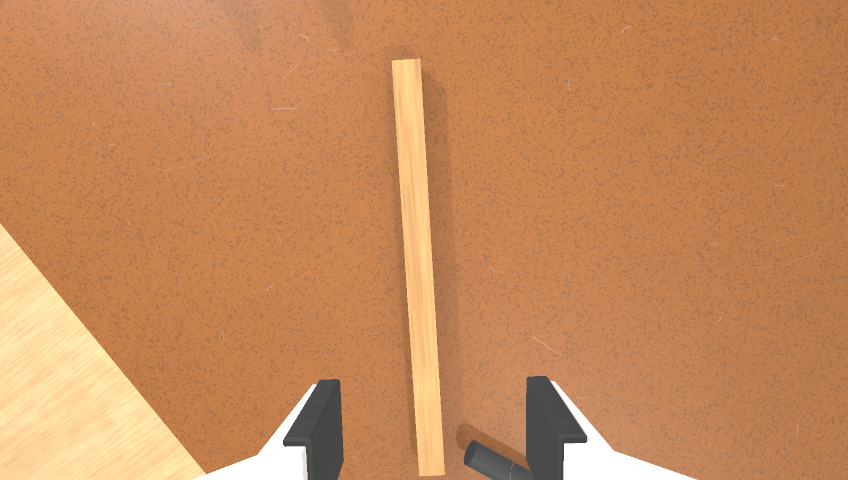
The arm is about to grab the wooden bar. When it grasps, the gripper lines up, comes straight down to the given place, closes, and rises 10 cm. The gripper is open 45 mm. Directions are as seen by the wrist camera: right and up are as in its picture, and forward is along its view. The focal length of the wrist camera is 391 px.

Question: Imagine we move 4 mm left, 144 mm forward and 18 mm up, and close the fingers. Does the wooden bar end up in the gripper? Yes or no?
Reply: No

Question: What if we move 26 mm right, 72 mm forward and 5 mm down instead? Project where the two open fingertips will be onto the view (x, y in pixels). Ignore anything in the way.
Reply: [438, 354] and [543, 353]

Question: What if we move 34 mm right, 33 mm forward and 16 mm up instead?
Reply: [464, 324] and [601, 322]

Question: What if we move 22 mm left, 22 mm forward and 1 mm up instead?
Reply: [284, 383] and [433, 381]

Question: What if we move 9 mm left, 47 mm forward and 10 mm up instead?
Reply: [343, 333] and [466, 331]

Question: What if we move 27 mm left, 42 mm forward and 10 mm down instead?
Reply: [292, 394] and [419, 392]

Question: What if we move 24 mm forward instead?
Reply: [358, 384] and [504, 381]
